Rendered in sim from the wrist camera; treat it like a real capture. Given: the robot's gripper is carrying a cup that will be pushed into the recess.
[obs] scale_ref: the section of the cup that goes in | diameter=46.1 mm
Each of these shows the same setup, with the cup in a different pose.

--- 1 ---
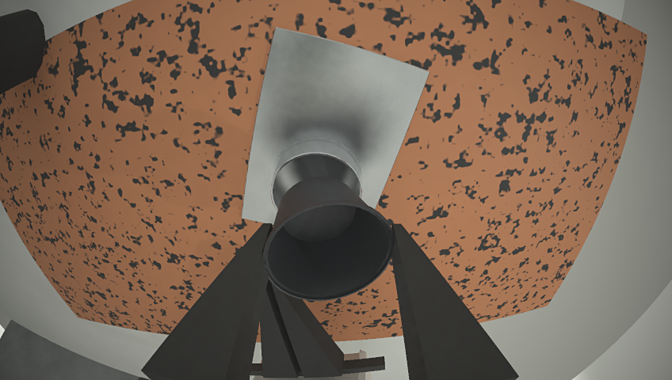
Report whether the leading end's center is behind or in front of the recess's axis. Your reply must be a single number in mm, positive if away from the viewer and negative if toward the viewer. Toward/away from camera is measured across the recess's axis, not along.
5.1
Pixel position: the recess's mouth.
[316, 194]
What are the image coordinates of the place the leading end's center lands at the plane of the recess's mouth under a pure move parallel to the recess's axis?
[318, 201]
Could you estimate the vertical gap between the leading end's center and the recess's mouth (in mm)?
10.2

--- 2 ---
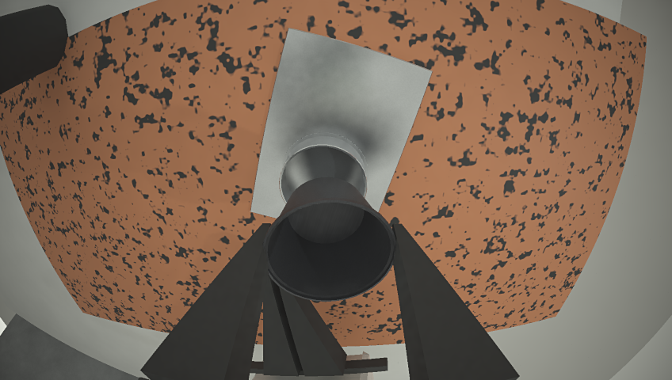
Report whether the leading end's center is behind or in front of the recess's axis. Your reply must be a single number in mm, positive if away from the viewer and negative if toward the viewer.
7.7
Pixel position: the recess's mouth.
[322, 186]
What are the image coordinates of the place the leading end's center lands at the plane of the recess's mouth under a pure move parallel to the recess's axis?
[327, 198]
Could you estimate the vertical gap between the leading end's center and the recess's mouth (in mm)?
17.3

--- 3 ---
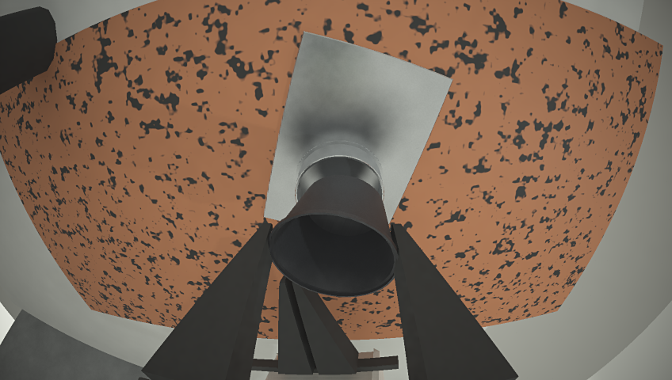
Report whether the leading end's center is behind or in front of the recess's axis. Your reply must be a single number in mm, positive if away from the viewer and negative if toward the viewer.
-0.8
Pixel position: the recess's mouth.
[339, 196]
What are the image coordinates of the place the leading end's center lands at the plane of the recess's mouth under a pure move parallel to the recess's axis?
[343, 195]
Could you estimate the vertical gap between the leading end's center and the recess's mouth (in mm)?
13.4

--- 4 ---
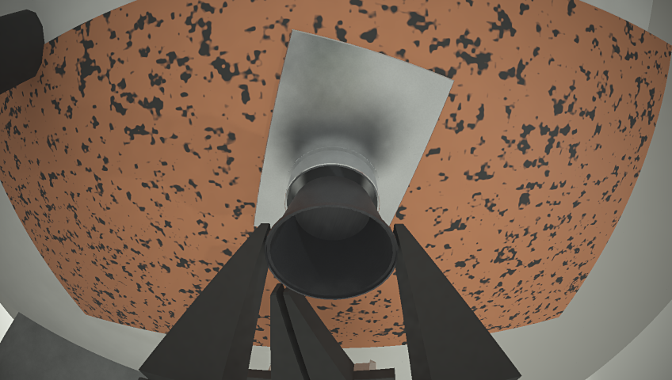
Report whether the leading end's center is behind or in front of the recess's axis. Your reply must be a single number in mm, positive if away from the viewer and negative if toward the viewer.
2.8
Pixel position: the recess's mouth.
[332, 206]
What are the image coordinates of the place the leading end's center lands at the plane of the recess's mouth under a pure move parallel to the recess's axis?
[332, 210]
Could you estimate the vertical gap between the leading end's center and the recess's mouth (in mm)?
0.3
